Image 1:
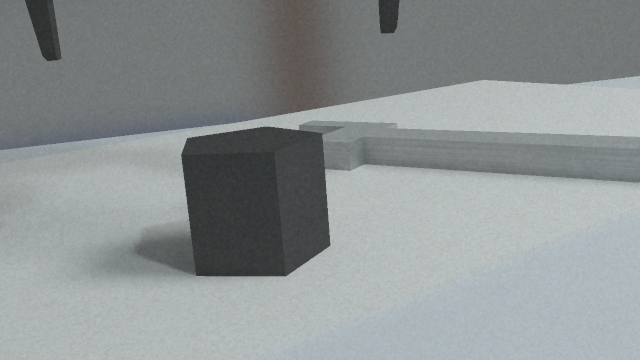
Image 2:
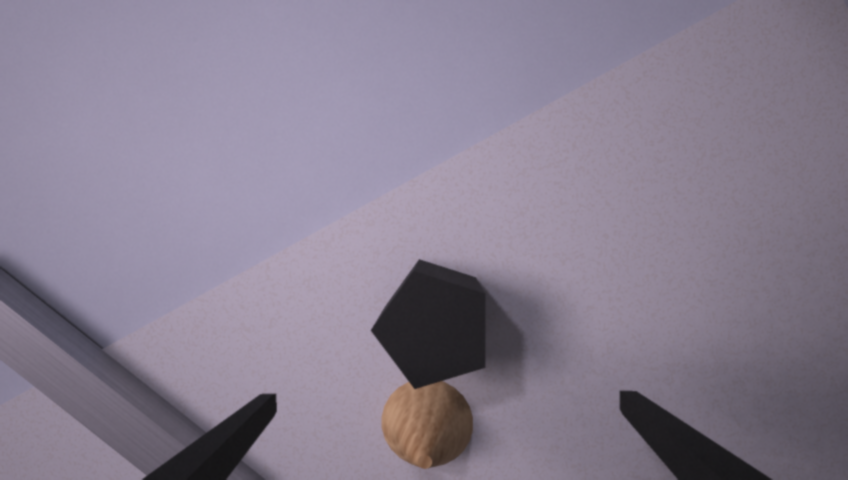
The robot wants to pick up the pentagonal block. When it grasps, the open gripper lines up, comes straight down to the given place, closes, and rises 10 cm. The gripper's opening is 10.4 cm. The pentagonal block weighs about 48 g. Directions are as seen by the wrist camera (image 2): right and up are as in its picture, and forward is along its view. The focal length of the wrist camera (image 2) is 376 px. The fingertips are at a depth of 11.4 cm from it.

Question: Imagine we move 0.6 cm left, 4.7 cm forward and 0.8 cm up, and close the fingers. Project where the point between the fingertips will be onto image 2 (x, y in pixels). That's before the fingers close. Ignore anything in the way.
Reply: (425, 334)

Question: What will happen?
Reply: It's held firmly, and lifts cleanly.

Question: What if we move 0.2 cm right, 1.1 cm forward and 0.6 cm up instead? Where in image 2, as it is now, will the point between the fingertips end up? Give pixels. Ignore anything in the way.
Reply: (449, 368)
